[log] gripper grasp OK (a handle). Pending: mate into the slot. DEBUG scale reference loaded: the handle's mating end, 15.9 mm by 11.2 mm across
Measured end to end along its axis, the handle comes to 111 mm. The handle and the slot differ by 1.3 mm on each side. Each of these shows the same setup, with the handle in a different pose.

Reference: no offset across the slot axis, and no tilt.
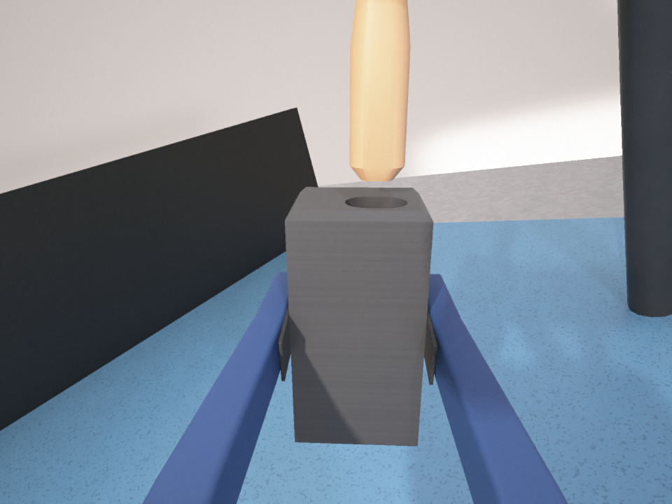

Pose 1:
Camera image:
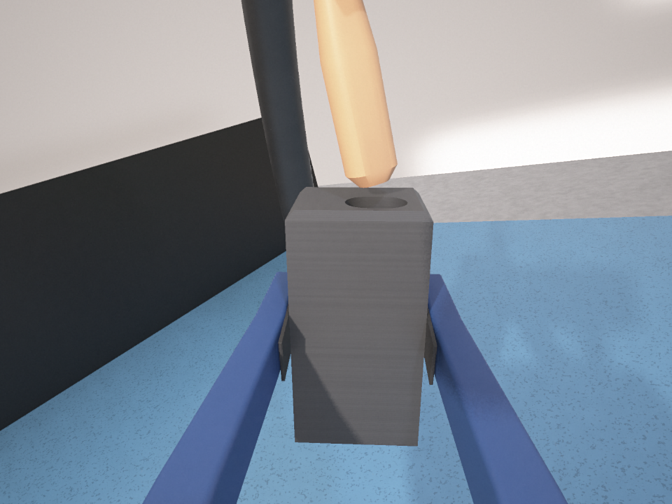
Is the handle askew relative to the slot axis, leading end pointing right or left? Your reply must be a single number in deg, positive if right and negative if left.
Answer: 12
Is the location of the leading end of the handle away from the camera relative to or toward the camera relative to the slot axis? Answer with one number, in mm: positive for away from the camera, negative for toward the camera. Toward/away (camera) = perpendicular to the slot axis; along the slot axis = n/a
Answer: 2
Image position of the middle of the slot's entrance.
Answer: x=376, y=202
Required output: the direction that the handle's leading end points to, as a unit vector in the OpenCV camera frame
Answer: [0.22, 0.90, 0.37]

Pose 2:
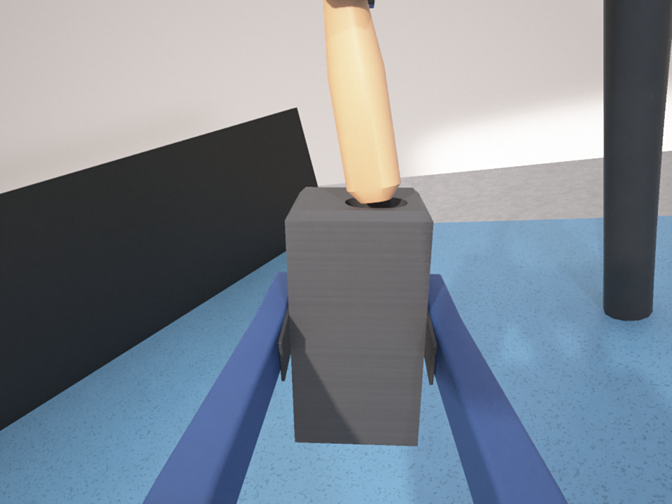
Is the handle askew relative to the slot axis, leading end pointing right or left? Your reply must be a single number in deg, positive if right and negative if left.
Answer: 10
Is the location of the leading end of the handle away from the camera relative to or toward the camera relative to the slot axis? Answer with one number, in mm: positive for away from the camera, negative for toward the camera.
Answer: -2
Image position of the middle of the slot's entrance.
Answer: x=376, y=202
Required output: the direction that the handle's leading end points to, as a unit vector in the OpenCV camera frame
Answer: [0.18, 0.95, 0.26]
